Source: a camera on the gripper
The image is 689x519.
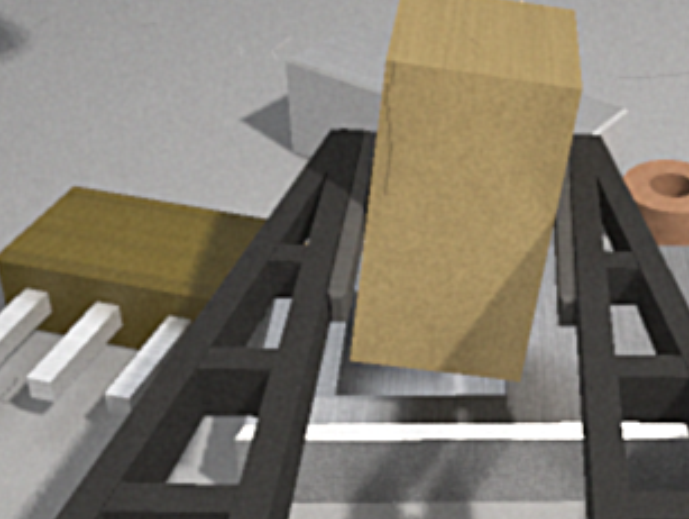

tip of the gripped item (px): (440, 318)
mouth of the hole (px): (425, 339)
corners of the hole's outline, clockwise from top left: (350, 290), (505, 290), (508, 394), (334, 395)
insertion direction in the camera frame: [-0.03, 0.86, 0.51]
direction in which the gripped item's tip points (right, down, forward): [-0.17, 0.85, 0.50]
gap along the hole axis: 9.6 mm
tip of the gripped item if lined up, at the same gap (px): (424, 284)
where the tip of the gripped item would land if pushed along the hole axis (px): (441, 374)

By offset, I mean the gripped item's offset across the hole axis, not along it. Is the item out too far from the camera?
No

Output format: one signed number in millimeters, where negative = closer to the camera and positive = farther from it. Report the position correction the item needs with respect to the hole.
7.4

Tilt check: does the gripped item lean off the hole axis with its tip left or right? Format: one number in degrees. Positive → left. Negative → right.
+8

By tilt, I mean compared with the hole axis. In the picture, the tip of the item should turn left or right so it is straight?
right

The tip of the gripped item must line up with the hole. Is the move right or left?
left

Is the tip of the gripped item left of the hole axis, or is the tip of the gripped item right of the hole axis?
right
